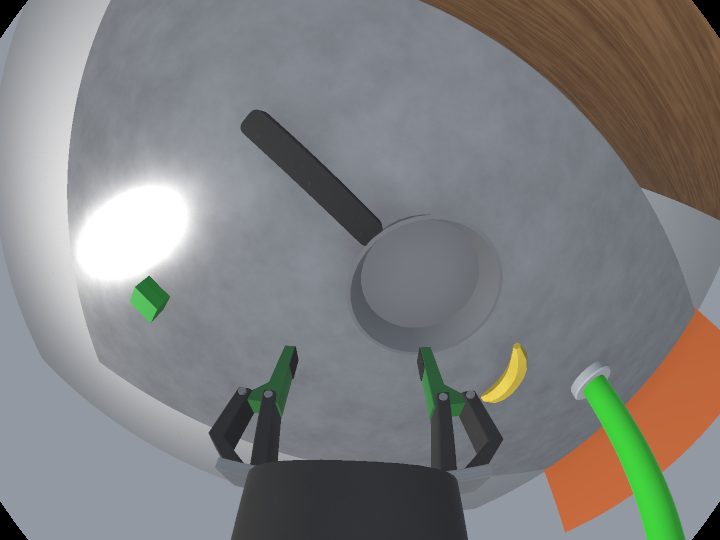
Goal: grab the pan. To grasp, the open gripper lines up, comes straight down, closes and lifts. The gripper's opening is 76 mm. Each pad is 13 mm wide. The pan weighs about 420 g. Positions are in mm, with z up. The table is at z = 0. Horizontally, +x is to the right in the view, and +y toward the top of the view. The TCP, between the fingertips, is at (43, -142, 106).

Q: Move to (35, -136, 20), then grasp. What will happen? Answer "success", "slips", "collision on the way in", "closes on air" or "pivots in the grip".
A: pivots in the grip
